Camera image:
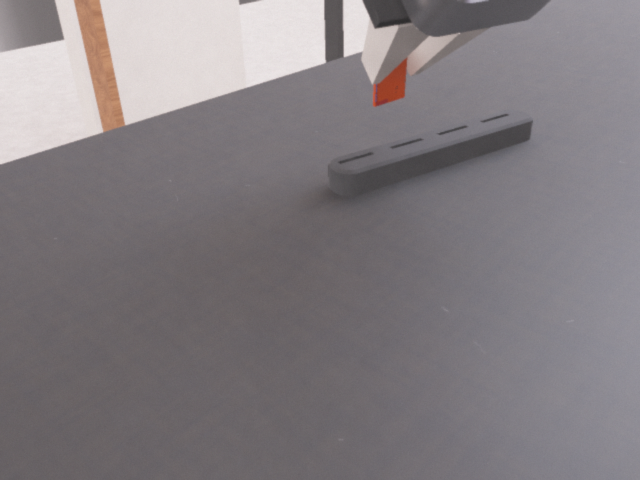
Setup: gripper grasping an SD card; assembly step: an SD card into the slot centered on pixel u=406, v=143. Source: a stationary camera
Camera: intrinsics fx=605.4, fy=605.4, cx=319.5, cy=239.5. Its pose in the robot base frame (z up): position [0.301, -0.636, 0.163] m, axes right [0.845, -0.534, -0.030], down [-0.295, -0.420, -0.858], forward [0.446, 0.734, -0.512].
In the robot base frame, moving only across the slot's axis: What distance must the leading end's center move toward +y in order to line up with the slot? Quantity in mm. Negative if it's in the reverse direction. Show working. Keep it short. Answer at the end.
Move to the right ≈ 12.3 mm, along [0.77, -0.63, 0.00]
Move further from the camera ≈ -15.6 mm, along [0.63, 0.77, 0.00]
y: 12.3 × -0.63 + -15.6 × 0.77 = -19.8 mm
Answer: -19.8
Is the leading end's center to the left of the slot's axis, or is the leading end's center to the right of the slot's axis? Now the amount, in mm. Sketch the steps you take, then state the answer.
Leading end at (388, 101), slot at (406, 143)
Gap along the axis ≈ 21.9 mm
Pushed straight in, it lands at (387, 134)
Its miss has a component of 19.0 px to the left
Scale that way ≈ 1.55 px/mm
Offset = 19.0 / 1.55 = 12.3 mm
Answer: 12.3 mm left
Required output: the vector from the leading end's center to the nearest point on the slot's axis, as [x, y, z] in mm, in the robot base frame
[-0.4, -19.9, 0.0]
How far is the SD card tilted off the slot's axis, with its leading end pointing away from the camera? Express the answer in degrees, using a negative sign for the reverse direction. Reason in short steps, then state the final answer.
If it were straight, the SD card would be seen about 72° from end-on
It's seen about 64° from end-on
Its rear end leans 72 - 64 = 8° nearer to the camera, so its leading end points further from the camera
Answer: +8
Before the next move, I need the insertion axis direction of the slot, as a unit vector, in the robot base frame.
[0.00, 0.00, -1.00]
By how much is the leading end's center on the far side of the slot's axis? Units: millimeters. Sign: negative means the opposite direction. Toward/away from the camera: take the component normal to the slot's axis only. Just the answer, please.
+15.6
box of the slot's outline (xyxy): [389, 138, 423, 148]
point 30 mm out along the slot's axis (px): (408, 97)
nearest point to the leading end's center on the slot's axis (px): (408, 109)
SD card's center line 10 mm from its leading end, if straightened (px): (389, 86)
